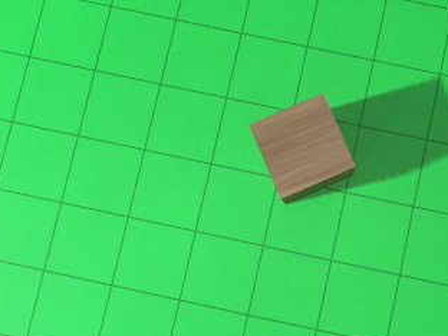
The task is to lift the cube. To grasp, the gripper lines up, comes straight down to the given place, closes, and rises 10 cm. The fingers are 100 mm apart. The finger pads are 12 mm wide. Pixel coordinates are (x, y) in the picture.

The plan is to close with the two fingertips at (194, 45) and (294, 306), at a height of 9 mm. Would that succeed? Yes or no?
No
